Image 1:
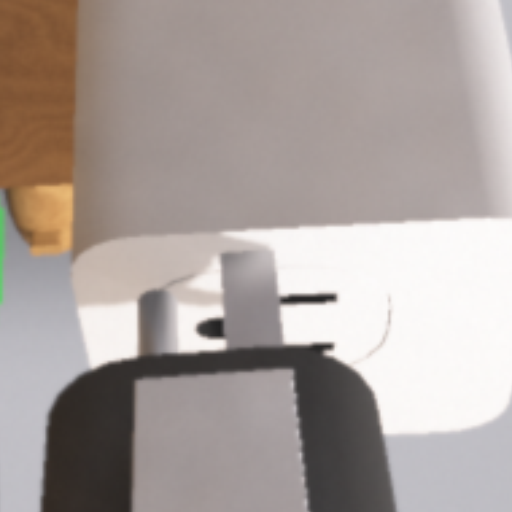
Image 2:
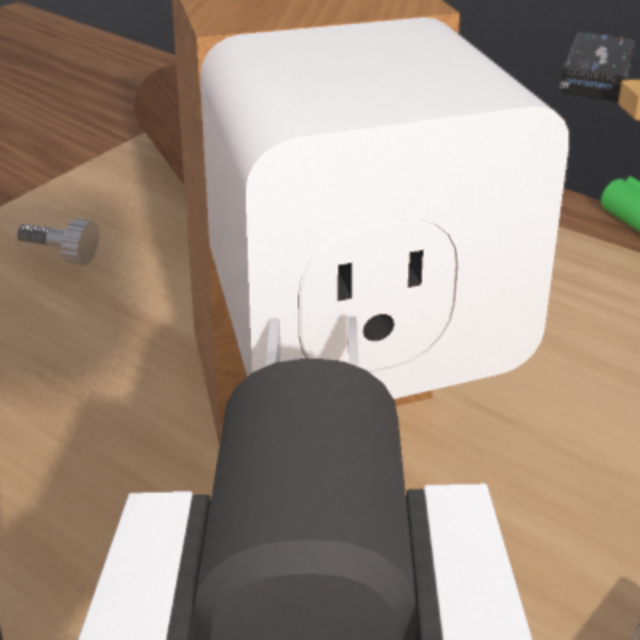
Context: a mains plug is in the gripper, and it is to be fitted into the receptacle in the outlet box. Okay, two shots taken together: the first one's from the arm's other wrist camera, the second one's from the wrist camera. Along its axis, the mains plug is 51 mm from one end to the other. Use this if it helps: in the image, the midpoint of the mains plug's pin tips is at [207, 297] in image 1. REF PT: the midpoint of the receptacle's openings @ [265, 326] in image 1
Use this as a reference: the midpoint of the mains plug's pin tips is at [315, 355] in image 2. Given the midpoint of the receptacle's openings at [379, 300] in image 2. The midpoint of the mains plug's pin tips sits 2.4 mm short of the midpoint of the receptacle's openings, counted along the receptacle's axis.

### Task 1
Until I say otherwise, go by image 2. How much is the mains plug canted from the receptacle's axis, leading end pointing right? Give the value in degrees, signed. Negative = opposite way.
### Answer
15
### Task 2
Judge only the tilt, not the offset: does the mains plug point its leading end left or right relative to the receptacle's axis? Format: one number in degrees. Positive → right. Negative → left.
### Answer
15
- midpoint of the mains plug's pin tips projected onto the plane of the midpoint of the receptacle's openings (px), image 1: [206, 279]
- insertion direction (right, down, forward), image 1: [-0.02, -0.79, 0.61]
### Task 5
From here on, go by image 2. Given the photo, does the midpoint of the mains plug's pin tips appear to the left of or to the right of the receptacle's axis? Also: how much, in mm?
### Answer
left, 13.9 mm
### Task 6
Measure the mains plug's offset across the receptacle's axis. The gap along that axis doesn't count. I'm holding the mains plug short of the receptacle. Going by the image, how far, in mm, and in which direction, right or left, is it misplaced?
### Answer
13.9 mm, left
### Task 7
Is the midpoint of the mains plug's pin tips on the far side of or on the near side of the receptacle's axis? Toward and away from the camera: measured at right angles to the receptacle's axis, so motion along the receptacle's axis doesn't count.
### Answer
far side
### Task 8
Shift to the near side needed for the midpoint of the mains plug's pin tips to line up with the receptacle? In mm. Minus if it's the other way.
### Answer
2.1
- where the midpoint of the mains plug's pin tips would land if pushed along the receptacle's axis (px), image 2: [311, 346]
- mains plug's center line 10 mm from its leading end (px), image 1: [209, 359]
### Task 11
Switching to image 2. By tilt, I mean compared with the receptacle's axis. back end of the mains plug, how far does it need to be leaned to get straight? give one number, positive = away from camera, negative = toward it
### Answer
+7°
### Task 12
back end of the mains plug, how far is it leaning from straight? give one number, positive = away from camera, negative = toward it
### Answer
-7°
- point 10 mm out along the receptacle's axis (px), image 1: [270, 399]
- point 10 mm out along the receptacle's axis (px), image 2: [400, 338]
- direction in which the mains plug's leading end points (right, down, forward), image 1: [-0.01, -0.59, 0.81]
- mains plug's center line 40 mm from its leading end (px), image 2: [309, 579]
